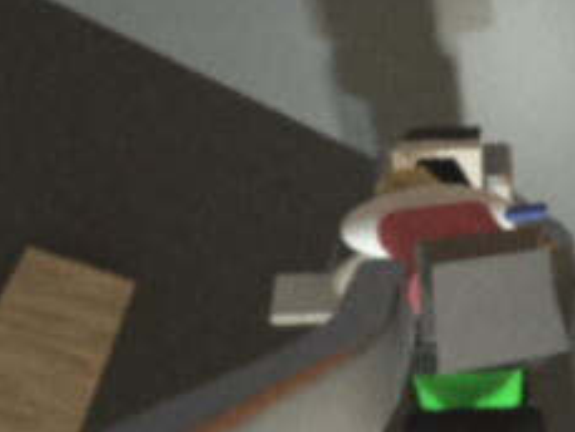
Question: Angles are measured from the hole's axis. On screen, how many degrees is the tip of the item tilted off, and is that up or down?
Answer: 3°, up
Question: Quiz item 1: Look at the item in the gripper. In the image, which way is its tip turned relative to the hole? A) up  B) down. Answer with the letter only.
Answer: A
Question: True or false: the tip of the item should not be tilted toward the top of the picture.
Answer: True
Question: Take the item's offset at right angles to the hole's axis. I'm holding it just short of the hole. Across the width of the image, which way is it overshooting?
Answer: To the left.
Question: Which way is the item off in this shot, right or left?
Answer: It's off to the left.
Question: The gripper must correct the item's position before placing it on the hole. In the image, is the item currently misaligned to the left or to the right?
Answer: To the left
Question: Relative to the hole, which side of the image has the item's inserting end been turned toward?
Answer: Left
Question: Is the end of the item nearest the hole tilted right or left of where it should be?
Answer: left
